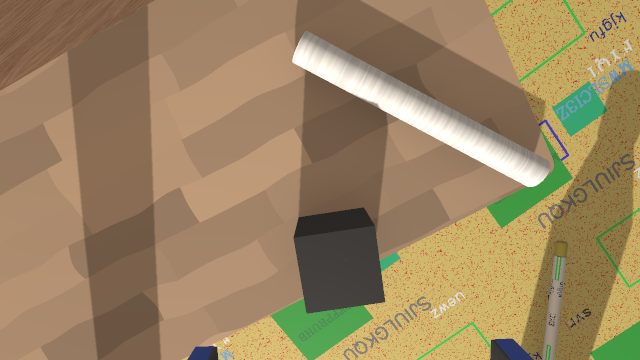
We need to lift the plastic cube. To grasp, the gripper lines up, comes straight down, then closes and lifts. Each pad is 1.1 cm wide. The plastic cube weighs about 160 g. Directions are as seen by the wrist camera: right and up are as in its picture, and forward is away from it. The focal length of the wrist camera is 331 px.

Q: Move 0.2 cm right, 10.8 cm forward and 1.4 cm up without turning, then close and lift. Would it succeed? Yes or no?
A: No

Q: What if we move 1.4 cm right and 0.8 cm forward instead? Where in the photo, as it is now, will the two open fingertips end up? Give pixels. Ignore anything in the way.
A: (263, 349) and (518, 342)

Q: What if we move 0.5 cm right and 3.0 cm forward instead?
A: (251, 322) and (466, 317)
